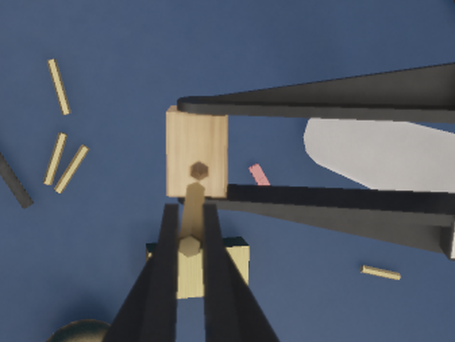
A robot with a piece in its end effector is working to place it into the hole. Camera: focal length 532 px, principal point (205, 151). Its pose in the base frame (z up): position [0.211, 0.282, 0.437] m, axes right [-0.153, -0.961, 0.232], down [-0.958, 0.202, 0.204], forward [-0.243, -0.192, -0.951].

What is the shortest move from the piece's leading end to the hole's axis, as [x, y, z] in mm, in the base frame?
[2.4, -0.3, 0.1]
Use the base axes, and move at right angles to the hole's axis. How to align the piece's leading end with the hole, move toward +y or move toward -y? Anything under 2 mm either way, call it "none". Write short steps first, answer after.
Move to the right ≈ -0.7 mm, along [-0.41, -0.87, 0.28]
Move away from the viewer ≈ -2.3 mm, along [-0.91, 0.39, -0.13]
y: -0.7 × -0.87 + -2.3 × 0.39 = -0.3 mm
Answer: none
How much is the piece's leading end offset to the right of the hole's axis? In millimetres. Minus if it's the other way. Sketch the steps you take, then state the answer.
Tip at (195, 190), hole at (199, 171)
Gap along the axis ≈ 15.8 mm
Pushed straight in, it lands at (199, 177)
Its miss has a component of 1.7 px to the right
Scale that way ≈ 2.57 px/mm
Offset = 1.7 / 2.57 = 0.7 mm
Answer: +0.7
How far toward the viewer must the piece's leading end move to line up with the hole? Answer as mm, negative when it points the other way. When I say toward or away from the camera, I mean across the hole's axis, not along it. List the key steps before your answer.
Tip at (195, 190), hole at (199, 171)
Gap along the axis ≈ 15.8 mm
Pushed straight in, it lands at (199, 177)
Its miss has a component of 5.6 px away from the viewer
Scale that way ≈ 2.45 px/mm
Offset = 5.6 / 2.45 = 2.3 mm
Answer: +2.3
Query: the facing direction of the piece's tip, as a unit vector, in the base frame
[0.04, -0.26, -0.96]
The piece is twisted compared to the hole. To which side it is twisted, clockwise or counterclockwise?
Clockwise
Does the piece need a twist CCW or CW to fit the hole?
It needs a 7° twist CCW.
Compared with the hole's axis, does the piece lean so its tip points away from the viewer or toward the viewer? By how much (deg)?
toward, 1 degree
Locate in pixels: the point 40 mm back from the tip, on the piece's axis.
(190, 240)
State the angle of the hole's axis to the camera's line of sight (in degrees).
18 degrees
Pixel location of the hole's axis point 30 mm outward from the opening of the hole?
(191, 197)
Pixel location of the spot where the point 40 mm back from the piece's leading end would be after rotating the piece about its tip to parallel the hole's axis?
(182, 236)
